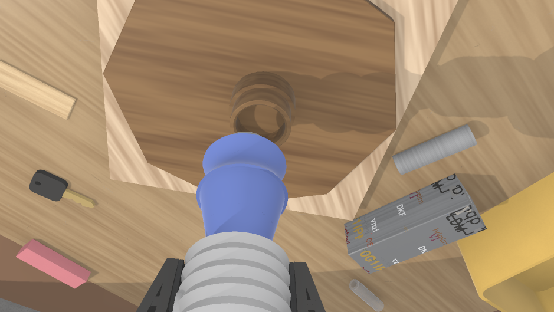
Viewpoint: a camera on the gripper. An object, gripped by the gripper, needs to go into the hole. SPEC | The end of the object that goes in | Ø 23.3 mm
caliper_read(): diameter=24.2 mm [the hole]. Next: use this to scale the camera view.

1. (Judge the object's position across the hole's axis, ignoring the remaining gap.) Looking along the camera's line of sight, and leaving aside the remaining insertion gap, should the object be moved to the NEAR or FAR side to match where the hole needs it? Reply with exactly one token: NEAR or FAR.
NEAR

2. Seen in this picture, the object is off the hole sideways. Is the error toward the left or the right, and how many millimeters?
Toward the left, 5 mm

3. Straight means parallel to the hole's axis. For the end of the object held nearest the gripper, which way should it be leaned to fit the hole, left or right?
left
